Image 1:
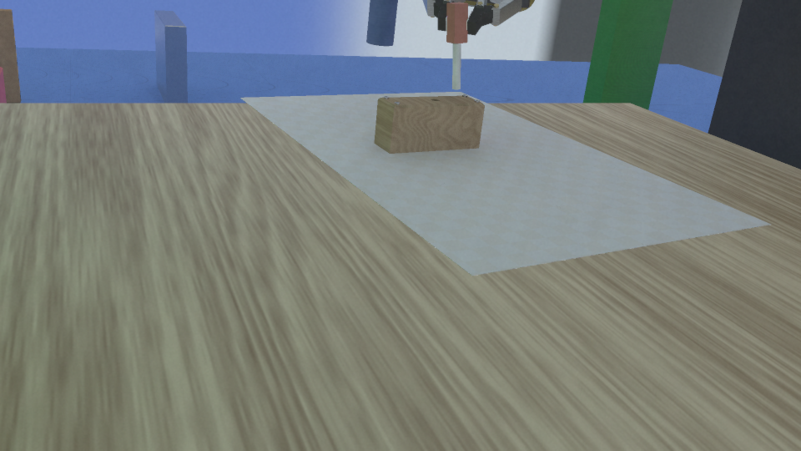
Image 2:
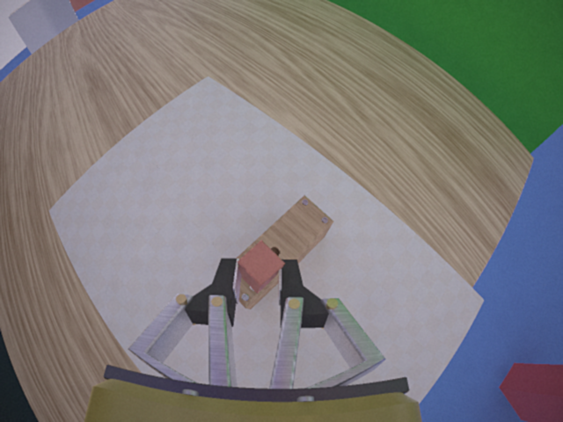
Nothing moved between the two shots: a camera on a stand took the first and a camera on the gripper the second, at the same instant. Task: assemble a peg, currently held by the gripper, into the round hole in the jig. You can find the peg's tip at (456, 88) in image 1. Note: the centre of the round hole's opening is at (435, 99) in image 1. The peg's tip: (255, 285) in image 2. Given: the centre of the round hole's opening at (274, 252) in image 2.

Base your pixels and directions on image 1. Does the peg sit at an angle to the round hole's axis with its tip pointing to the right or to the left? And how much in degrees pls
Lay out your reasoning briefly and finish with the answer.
Tip at (456, 88)
50 mm back along its center line: (457, 33)
If it were straight, that would be at (463, 33)
The difference has a component of 6.1 px to the left
At about 1.12 px/mm, that's 6.1 / 1.12 = 5.4 mm
Its top leans asin(5.4 / 50) = 6° that way, so its tip points to the right
Answer: 6 degrees right

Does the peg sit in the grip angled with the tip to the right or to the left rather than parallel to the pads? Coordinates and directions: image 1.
right

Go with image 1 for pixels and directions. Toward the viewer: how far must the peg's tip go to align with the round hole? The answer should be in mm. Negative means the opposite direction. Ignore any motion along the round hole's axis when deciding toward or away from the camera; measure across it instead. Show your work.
Image 1: tip at (456, 88), round hole at (435, 99)
Image 2: tip at (255, 285), round hole at (274, 252)
Let g be the gap along the axis, d the offset away from image 1's camera, and s the offset to the right in image 1
s ≈ 17.9 mm
In image 1 it looks 12.0 mm out along the axis: 0.98 g + 0.22 d = 12.0
In image 2 it looks -22.3 mm out along the axis: 0.23 g - 0.96 d - 0.18 s = -22.3
Solving: g = 7.4 mm, d = 21.6 mm
Answer: +21.6
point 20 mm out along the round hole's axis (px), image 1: (437, 77)
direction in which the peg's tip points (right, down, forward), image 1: [0.01, 0.93, 0.36]
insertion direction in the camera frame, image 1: [-0.09, 0.92, 0.38]
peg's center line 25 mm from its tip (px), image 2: (256, 280)
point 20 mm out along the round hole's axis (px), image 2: (274, 245)
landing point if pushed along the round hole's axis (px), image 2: (255, 286)
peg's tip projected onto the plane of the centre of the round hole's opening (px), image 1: (455, 96)
